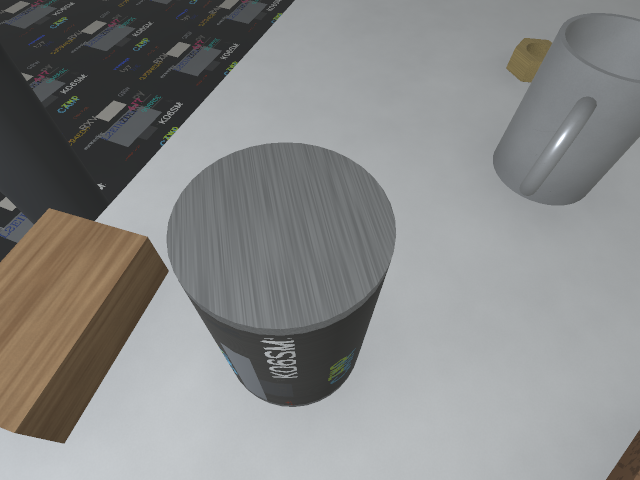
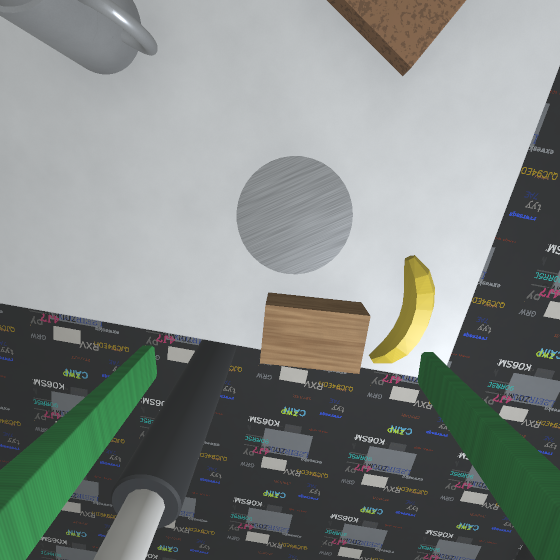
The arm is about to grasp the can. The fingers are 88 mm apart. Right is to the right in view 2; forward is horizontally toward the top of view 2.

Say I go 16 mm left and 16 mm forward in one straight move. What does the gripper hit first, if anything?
Nothing
